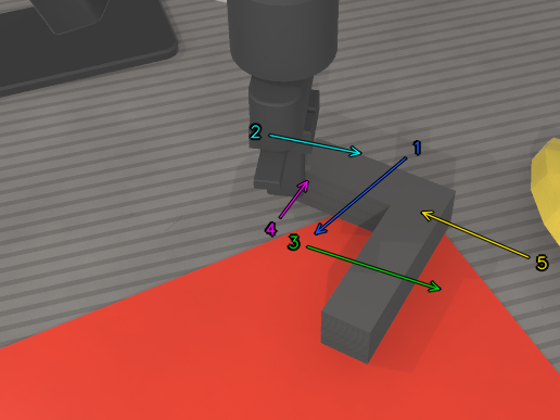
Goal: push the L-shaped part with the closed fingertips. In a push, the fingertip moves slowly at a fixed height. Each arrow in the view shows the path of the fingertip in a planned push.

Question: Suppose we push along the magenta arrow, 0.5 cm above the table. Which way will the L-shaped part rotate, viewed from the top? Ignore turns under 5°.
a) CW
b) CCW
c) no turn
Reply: a
